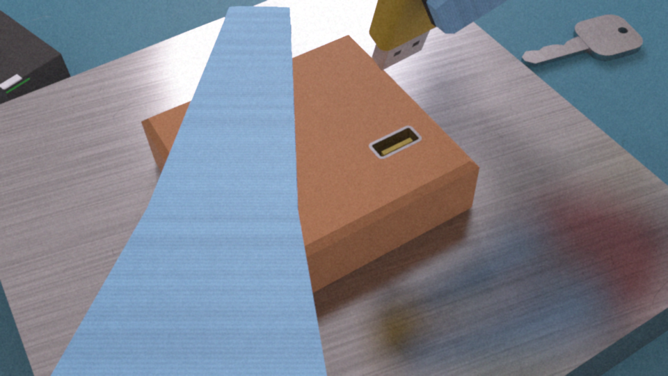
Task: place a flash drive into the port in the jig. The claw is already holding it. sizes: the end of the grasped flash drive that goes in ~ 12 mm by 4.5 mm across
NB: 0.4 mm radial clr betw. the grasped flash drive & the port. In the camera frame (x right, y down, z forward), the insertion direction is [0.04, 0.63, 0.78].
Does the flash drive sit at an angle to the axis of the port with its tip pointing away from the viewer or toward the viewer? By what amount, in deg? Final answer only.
away, 18 degrees
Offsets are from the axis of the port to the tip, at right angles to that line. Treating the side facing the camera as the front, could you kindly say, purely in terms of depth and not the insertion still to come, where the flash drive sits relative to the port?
In front of it
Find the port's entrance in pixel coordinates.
(395, 142)
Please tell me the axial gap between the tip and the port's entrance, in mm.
32.2 mm
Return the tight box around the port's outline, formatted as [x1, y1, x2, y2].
[370, 127, 419, 157]
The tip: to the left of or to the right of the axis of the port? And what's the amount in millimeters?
left, 0.7 mm
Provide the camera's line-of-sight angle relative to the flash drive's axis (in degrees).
33 degrees
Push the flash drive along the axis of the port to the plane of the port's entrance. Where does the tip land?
(392, 143)
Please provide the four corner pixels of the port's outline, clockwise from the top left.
(370, 145), (408, 127), (419, 138), (381, 157)
